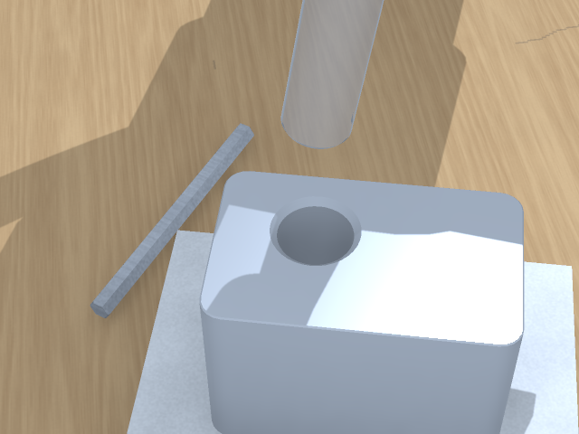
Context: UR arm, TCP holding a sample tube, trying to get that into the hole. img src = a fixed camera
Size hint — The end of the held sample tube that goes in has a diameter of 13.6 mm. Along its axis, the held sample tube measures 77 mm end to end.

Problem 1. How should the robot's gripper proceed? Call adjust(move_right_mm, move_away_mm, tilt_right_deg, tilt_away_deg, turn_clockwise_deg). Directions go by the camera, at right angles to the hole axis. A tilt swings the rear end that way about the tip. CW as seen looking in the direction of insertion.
adjust(0.3, 1.3, -9, -1, 0)
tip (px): (315, 126)
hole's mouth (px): (315, 230)
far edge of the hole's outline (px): (315, 201)
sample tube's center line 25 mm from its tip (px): (338, 21)
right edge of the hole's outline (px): (354, 230)
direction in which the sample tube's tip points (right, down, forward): [-0.14, 0.67, 0.73]
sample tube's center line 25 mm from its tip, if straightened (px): (317, 22)
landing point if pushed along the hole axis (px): (314, 235)
